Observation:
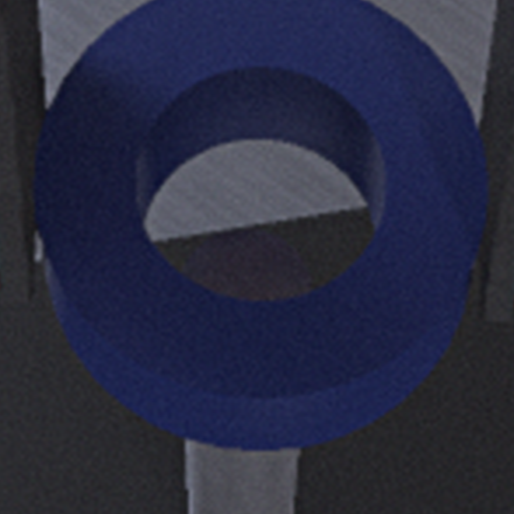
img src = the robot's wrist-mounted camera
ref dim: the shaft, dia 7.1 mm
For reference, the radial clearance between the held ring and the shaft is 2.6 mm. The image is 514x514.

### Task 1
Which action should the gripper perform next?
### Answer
It's lined up and straight, so slide it straight on.
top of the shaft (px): (245, 290)
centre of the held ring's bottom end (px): (259, 249)
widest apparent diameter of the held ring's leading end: 427 px
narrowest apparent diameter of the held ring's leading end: 397 px
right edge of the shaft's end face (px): (312, 292)
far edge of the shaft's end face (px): (247, 228)
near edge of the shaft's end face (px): (243, 353)
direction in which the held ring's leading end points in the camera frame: [-0.04, 0.23, 0.97]
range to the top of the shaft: 14.1 cm
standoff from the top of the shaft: 3.8 mm
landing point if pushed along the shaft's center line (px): (258, 276)
